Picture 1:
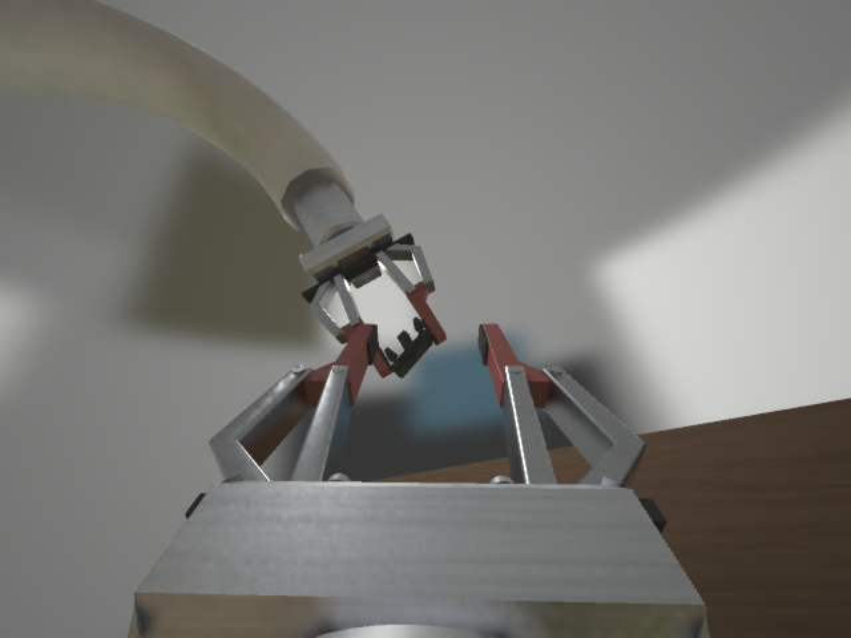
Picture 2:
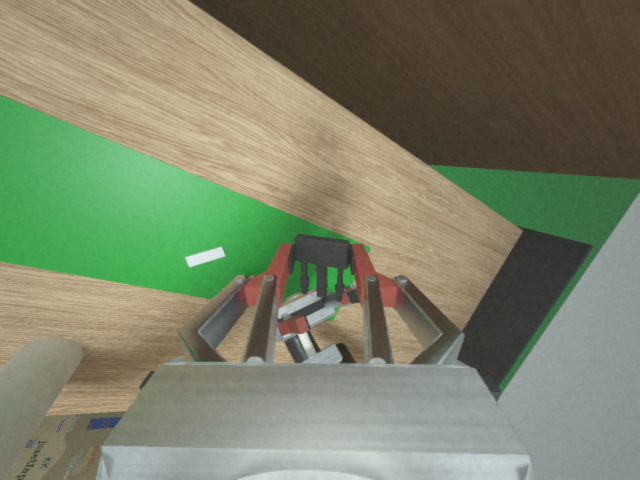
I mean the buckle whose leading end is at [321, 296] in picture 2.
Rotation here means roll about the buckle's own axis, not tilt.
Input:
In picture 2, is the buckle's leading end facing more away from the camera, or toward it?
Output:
away

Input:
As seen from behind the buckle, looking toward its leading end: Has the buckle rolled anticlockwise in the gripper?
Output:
no

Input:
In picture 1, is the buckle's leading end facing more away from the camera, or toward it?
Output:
toward
